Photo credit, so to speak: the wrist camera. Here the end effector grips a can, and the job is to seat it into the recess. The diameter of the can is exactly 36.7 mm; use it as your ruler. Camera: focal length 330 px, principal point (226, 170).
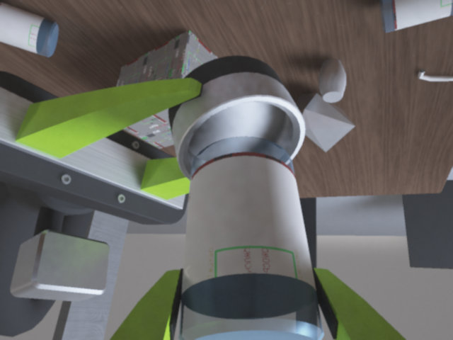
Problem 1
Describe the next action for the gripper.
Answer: Tilt the can's back end 13.1° to the right and 3.9° away from the viewer, pivoting on its leading end. Shift the can 3 mm to the right and 3 mm toward the viewer. Then push it straight in.
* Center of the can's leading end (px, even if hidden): (241, 168)
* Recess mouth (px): (243, 150)
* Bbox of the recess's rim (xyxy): [189, 105, 295, 184]
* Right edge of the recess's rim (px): (295, 130)
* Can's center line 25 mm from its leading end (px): (244, 229)
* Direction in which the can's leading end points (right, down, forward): [-0.01, -0.77, 0.64]
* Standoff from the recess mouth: 5 mm
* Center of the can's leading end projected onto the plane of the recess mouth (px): (237, 158)
